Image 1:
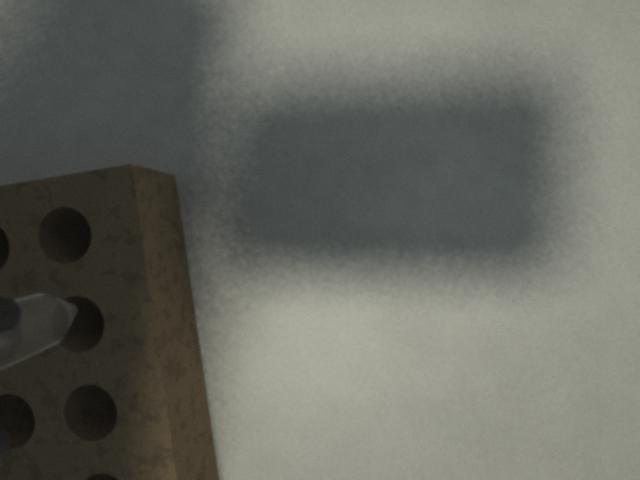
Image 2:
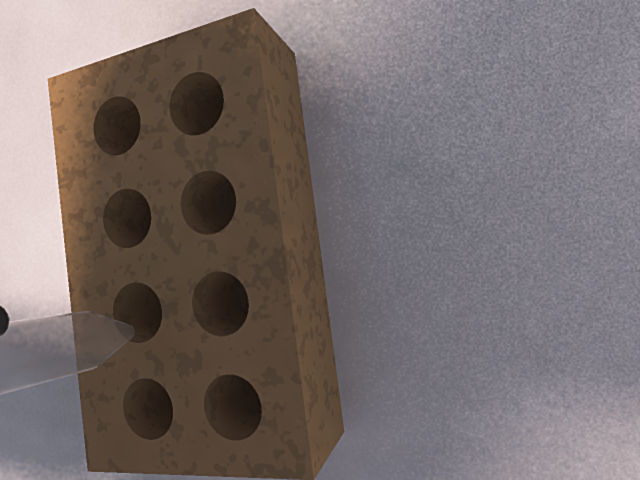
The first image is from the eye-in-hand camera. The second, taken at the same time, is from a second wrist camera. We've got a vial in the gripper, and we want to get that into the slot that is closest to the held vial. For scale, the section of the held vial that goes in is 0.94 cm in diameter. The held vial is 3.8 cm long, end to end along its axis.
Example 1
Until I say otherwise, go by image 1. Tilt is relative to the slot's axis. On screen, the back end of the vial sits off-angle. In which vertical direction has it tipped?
Down

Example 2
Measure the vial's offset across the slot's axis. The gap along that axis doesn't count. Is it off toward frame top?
Yes

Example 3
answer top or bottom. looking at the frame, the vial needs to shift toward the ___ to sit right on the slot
bottom

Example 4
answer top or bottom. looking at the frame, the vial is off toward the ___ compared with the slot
top

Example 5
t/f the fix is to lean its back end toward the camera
false
